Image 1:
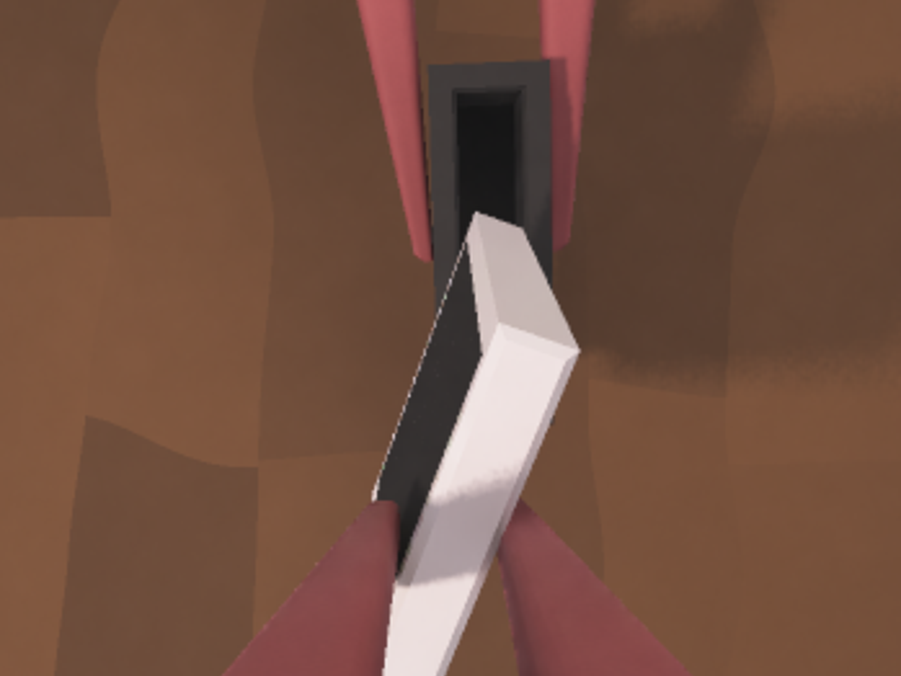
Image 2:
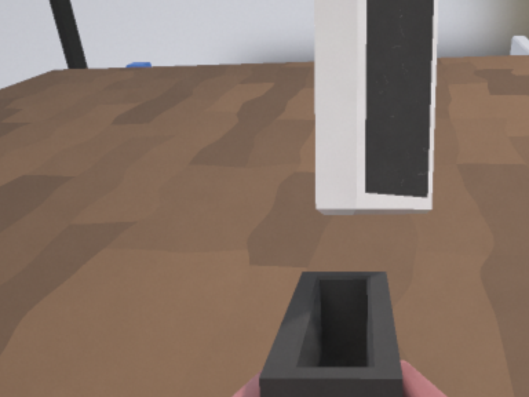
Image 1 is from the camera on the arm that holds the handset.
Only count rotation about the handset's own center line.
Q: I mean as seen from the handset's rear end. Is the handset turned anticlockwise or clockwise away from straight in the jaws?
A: Clockwise
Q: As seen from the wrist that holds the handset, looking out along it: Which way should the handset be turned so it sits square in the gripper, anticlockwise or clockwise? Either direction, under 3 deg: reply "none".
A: Anticlockwise
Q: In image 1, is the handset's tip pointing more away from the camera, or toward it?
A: Away
